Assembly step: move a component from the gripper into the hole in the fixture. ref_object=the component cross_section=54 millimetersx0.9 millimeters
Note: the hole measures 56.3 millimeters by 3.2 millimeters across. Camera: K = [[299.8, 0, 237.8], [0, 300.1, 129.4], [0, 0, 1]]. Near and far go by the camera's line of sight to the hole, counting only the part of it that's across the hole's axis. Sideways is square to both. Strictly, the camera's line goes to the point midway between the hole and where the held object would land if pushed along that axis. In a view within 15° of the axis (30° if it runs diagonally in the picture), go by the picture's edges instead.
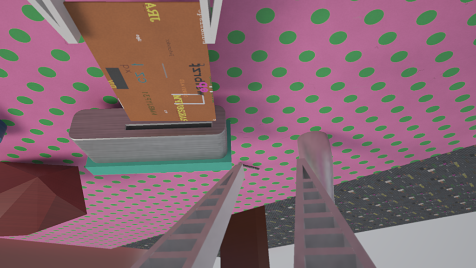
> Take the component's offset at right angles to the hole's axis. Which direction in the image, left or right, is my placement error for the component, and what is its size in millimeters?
Right, 4.1 mm
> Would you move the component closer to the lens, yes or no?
No
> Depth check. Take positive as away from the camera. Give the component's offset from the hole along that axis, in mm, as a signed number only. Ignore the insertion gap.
-2.8
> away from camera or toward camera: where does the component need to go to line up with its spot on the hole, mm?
away from camera, 2.8 mm
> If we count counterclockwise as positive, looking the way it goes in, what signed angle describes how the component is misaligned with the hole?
-2°
